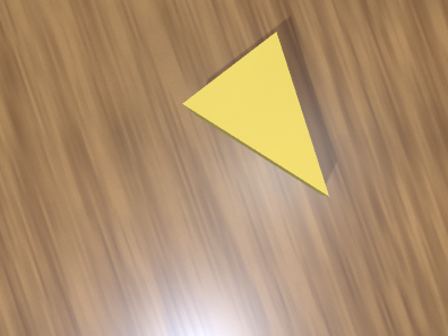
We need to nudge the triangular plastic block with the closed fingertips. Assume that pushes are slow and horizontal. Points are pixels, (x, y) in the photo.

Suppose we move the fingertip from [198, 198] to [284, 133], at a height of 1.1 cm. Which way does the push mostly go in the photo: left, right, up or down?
right

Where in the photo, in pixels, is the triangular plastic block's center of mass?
[263, 116]

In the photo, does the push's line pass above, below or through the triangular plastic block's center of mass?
Below it

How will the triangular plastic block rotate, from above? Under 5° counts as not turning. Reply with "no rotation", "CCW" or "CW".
CCW
